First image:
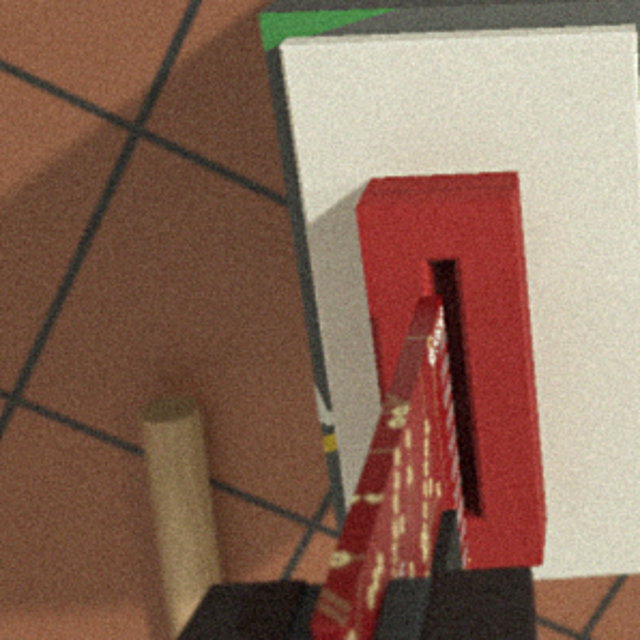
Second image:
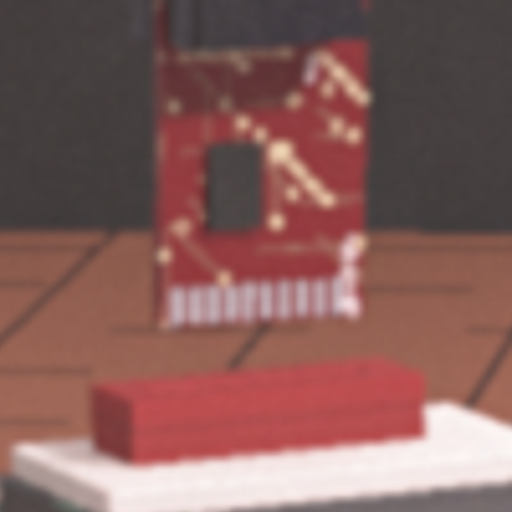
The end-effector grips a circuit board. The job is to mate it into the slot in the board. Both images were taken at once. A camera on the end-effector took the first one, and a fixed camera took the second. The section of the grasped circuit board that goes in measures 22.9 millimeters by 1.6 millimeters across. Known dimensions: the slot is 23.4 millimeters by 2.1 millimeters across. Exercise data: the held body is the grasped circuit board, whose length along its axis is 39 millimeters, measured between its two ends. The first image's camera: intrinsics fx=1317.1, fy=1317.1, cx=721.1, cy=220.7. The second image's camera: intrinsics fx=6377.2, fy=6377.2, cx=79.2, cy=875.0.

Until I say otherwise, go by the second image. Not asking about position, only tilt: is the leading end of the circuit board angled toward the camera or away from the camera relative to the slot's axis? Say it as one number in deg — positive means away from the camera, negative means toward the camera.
0
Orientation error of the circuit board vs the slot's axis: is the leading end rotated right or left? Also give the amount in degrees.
Left, 2°
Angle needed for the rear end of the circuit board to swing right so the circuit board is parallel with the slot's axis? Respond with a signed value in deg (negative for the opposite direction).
-2
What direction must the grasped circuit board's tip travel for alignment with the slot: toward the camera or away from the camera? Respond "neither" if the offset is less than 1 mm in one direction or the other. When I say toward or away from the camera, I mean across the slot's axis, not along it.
neither
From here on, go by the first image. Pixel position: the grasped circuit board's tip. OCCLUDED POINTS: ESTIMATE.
x=445, y=434
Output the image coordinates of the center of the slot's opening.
x=454, y=397
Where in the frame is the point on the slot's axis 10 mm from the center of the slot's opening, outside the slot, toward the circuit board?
x=439, y=463
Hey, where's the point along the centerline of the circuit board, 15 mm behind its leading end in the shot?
x=420, y=546
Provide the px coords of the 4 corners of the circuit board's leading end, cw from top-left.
x=419, y=295, x=441, y=293, x=469, y=562, x=448, y=564
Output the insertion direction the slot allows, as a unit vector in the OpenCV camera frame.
[-0.08, -0.36, 0.93]
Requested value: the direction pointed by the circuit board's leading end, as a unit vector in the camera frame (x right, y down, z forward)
[-0.09, -0.33, 0.94]
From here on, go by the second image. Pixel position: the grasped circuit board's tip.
x=258, y=321
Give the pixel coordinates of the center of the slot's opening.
x=258, y=378
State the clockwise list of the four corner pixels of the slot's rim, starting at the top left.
x=150, y=387, x=356, y=367, x=364, y=370, x=158, y=390
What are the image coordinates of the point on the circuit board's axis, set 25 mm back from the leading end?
x=261, y=80
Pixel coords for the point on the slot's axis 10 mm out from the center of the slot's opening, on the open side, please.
x=256, y=283
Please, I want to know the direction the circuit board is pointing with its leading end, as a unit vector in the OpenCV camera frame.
[0.00, 0.97, 0.26]
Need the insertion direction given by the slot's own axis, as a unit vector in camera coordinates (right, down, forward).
[0.02, 0.97, 0.25]
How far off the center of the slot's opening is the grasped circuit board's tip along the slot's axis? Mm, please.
6.1 mm
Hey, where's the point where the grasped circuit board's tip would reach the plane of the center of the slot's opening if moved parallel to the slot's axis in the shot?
x=259, y=378
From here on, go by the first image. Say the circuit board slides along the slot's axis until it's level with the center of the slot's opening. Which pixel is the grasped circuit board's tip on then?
x=454, y=395
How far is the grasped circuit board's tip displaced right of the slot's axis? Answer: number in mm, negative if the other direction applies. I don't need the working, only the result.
-0.1
